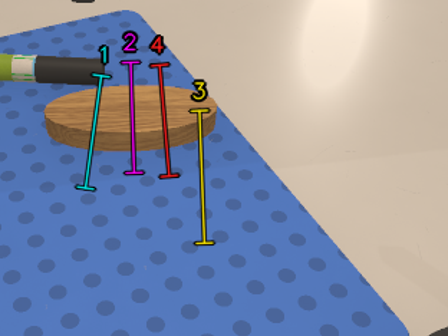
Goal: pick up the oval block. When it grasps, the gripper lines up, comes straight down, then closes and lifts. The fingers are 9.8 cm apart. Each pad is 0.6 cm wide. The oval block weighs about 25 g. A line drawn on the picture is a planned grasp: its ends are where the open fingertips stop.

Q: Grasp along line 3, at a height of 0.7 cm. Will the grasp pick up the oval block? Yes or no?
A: No
